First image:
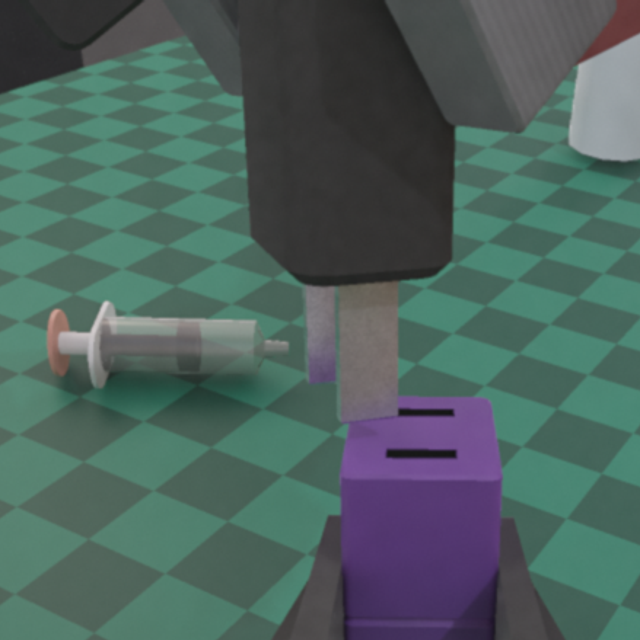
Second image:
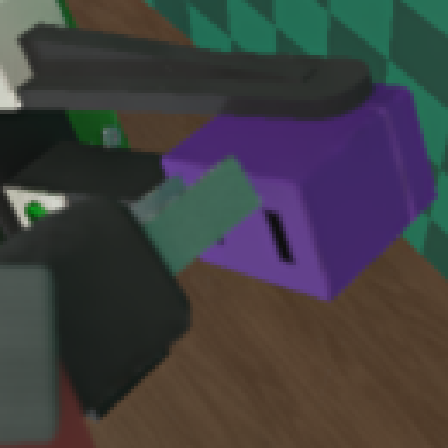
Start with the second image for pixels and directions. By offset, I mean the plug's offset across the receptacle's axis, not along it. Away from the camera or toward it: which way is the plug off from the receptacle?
toward

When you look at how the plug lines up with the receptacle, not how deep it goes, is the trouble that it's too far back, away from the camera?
No

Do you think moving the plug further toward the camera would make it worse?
Yes

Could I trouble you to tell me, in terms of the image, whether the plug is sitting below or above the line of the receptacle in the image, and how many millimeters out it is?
Above, 5.5 mm

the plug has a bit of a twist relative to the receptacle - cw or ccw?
ccw

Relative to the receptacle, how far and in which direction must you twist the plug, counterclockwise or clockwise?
Twist it 21° clockwise.

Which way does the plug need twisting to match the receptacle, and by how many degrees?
Clockwise, 21°
